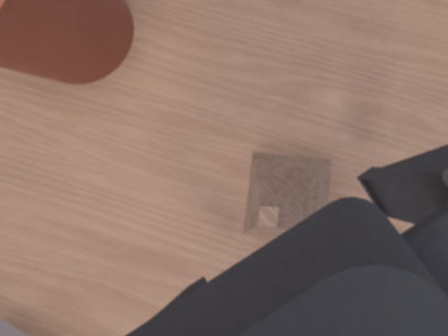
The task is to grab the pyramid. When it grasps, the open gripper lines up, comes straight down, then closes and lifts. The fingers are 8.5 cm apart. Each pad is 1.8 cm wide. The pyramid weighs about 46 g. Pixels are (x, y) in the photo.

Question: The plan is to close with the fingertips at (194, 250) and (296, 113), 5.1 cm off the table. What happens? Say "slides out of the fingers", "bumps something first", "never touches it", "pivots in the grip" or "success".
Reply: slides out of the fingers
